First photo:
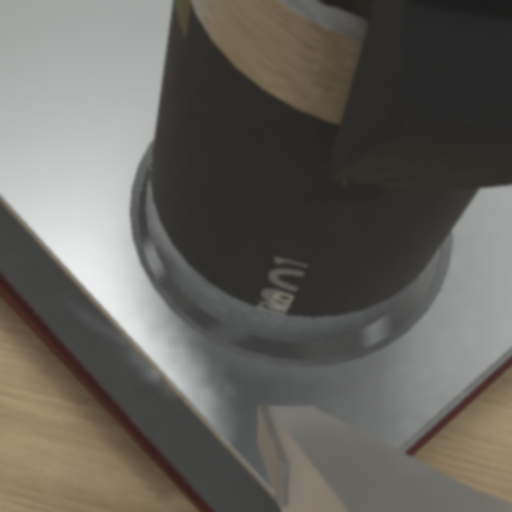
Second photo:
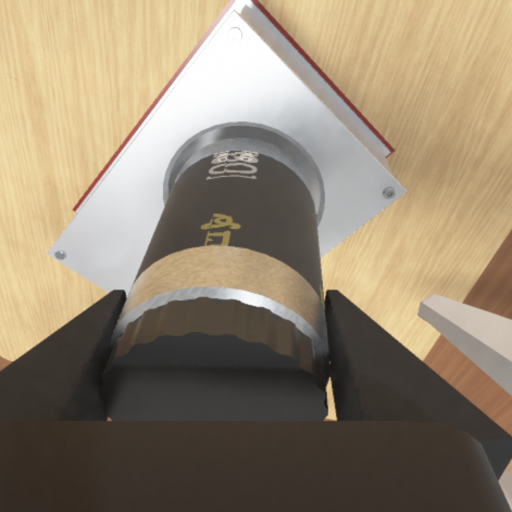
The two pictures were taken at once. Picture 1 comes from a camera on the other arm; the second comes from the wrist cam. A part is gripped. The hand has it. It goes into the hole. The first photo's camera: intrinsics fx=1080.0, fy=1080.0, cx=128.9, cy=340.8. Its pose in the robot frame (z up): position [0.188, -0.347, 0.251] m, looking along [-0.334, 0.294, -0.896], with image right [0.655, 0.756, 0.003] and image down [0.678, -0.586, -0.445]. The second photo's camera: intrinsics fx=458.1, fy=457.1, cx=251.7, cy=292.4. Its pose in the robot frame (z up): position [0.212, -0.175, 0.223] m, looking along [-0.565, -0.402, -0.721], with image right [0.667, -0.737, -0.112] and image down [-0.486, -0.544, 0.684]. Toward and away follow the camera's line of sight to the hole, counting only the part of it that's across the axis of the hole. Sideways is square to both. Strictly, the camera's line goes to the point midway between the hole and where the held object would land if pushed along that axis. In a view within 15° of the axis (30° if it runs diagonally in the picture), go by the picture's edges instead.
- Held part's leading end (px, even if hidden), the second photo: (243, 205)
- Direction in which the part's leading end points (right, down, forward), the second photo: [0.06, -0.64, 0.76]
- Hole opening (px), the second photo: (243, 202)
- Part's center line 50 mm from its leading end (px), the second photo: (233, 272)
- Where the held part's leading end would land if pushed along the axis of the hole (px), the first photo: (286, 215)
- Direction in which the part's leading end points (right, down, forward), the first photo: [-0.06, 0.39, 0.92]
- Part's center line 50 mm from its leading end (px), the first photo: (339, 76)

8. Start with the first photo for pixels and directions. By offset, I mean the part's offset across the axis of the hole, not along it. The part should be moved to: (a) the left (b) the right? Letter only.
b

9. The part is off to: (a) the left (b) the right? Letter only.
a
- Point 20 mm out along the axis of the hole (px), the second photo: (239, 226)
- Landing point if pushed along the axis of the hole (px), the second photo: (243, 205)
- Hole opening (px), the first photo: (291, 215)
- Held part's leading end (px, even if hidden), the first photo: (287, 214)

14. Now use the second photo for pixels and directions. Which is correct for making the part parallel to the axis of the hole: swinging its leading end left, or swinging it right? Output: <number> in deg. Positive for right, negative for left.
0.0
